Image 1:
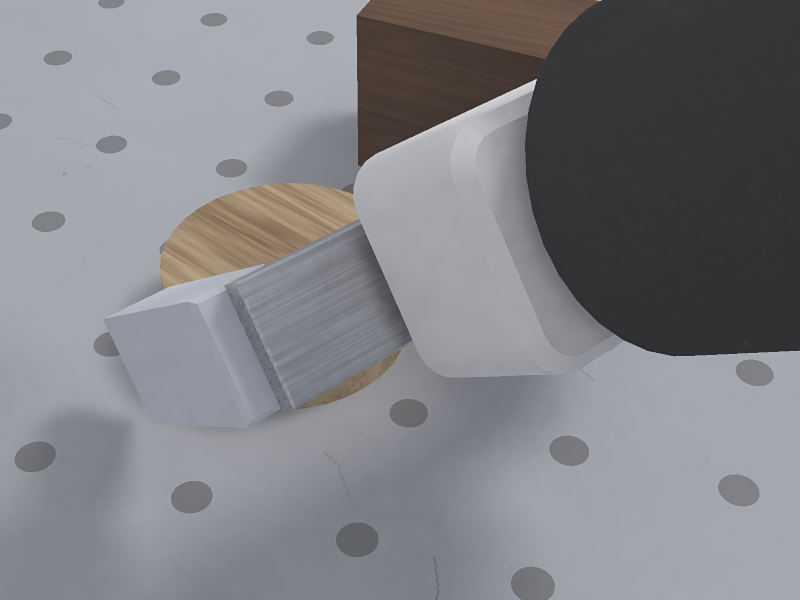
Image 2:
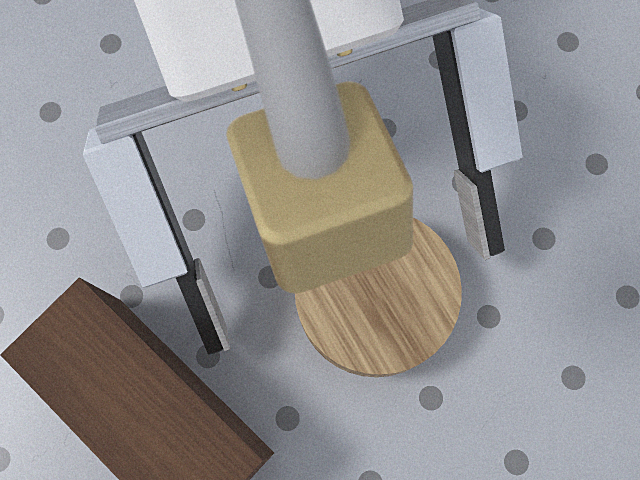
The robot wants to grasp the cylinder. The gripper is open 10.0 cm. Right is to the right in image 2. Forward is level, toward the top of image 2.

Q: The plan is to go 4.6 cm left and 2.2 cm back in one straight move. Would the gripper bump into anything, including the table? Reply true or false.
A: true
